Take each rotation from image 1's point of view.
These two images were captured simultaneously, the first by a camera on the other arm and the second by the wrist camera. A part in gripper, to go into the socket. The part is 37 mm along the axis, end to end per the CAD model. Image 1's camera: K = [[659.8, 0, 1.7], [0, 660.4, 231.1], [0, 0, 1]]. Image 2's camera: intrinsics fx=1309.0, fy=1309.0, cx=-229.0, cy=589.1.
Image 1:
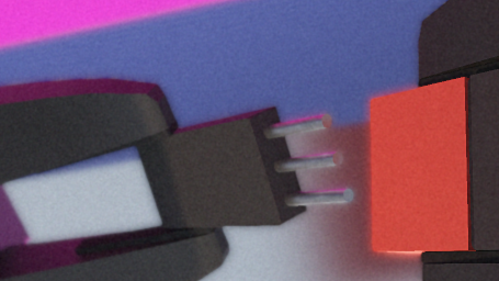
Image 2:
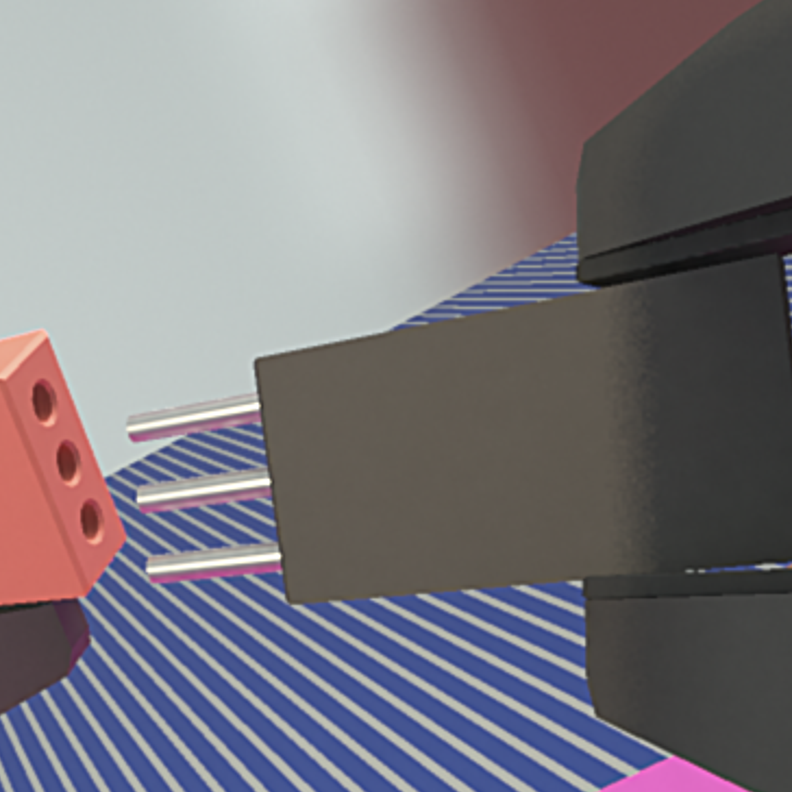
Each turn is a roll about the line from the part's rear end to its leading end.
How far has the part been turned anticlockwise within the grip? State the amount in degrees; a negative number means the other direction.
-10
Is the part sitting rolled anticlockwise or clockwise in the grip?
clockwise
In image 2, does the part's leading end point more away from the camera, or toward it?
away
